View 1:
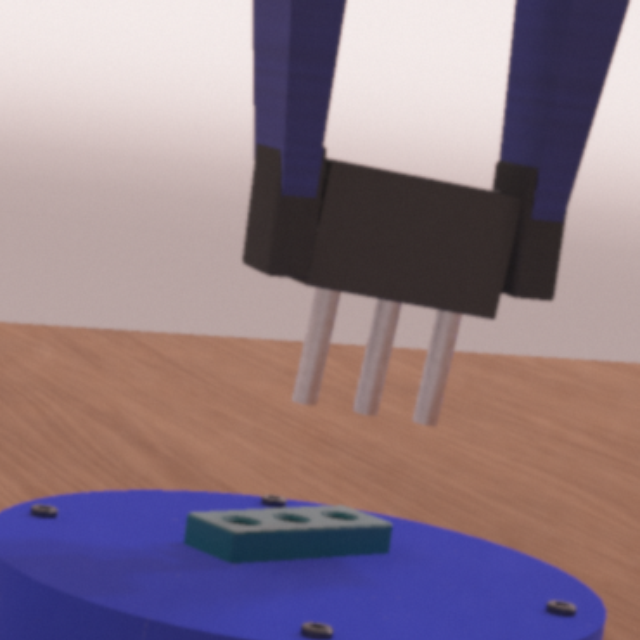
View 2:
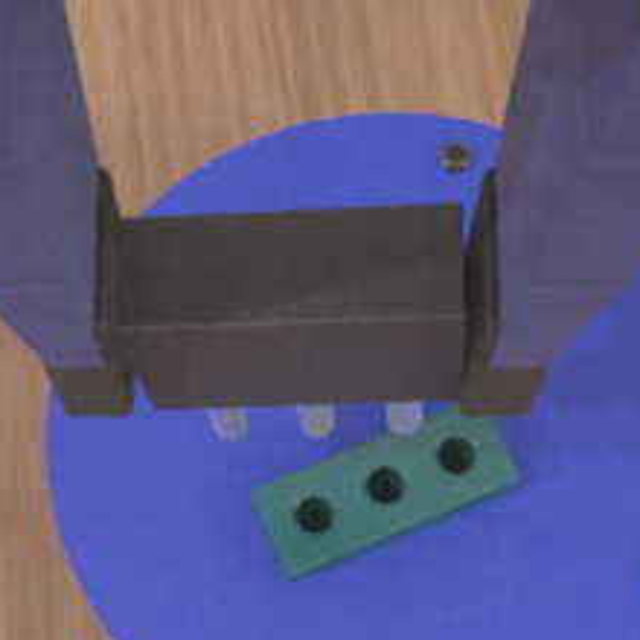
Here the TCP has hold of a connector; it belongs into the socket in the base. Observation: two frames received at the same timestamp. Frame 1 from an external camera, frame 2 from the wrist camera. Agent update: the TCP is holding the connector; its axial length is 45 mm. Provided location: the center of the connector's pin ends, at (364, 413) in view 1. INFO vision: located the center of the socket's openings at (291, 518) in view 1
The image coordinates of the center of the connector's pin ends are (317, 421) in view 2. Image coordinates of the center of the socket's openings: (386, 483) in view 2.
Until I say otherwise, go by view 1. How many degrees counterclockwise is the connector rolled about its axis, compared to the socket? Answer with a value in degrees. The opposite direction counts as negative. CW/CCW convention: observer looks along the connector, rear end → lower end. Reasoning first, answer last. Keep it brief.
Across its lower end, its midline runs from (293, 401) to (435, 425)
Matched to the socket, that would run from (308, 407) to (419, 418)
So it's rolled about 24° clockwise
Answer: -24
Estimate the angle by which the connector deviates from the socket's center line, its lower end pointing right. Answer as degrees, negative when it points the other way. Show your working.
Lower end at (364, 413)
30 mm back along its center line: (399, 254)
If it were straight, that would be at (386, 253)
The difference has a component of 13.2 px right
At about 5.49 px/mm, that's 13.2 / 5.49 = 2.4 mm
Its rear end leans asin(2.4 / 30) = 5° that way, so its lower end points left
Answer: -5
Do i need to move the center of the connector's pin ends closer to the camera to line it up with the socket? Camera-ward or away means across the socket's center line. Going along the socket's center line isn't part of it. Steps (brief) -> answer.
View 1: lower end at (364, 413), socket at (291, 518)
View 2: lower end at (317, 421), socket at (386, 483)
Let g be the gap along the axis, d the offset away from view 1's camera, and s the offset to the right in view 1
s ≈ 10.9 mm
In view 1 it looks 21.1 mm out along the axis: 0.98 g + 0.21 d = 21.1
In view 2 it looks 6.4 mm out along the axis: 0.33 g - 0.94 d + 0.11 s = 6.4
Solving: g = 21.1 mm, d = 1.9 mm
Answer: Yes
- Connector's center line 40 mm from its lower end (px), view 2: (291, 286)
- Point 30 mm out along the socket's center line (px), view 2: (402, 408)
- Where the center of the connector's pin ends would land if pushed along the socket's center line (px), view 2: (315, 472)
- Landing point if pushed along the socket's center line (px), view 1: (350, 523)
